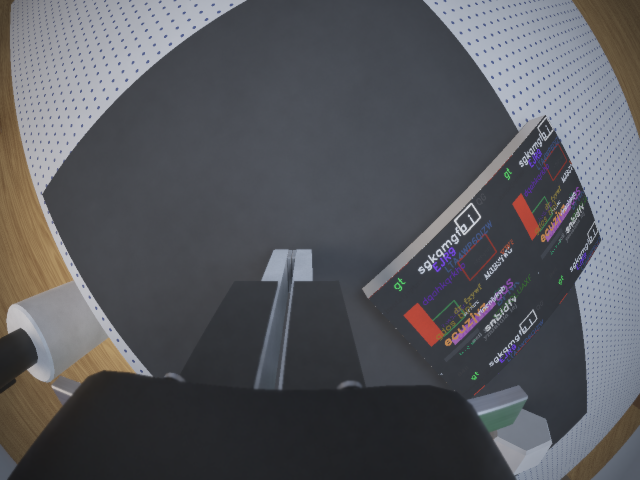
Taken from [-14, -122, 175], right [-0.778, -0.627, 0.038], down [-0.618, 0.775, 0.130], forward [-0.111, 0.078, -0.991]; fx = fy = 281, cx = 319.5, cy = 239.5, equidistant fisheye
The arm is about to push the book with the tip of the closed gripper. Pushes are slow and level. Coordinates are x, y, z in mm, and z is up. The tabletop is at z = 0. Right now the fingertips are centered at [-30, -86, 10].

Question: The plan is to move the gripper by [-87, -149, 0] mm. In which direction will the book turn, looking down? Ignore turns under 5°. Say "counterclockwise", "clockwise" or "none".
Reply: clockwise
